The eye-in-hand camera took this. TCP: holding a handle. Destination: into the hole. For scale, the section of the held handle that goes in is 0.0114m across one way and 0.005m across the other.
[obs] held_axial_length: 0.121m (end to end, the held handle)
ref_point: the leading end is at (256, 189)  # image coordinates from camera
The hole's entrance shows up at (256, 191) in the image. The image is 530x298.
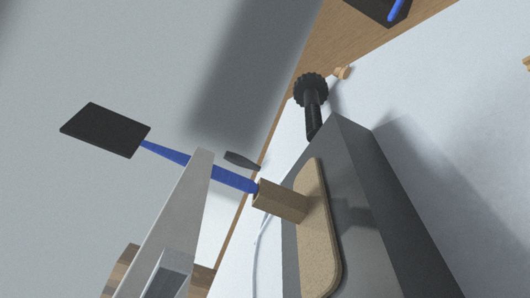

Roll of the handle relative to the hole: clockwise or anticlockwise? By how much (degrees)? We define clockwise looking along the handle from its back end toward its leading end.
Hard to tell from this view: somewhere between 20 degrees clockwise and 9 degrees anticlockwise. I'd look again from closer, or from another side.
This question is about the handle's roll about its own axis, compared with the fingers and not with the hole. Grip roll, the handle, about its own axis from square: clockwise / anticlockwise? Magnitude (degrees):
Can't tell exactly from this view: probably between 26 degrees clockwise and 2 degrees anticlockwise. A closer look or another angle would help.
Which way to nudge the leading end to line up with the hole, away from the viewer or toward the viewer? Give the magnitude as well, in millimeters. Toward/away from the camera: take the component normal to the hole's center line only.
Hard to tell from this view: probably between 6.0 mm toward and 6.0 mm away. A closer look or another angle would help.
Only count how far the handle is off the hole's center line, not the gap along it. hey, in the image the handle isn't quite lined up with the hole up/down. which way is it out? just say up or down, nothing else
up
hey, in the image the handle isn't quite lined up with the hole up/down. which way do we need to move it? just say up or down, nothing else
down
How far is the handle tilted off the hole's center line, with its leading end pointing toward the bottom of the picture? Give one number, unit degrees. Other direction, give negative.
0
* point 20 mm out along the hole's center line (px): (229, 180)
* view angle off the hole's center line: 75 degrees
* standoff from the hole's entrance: 0.9 mm
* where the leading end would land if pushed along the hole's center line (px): (257, 189)
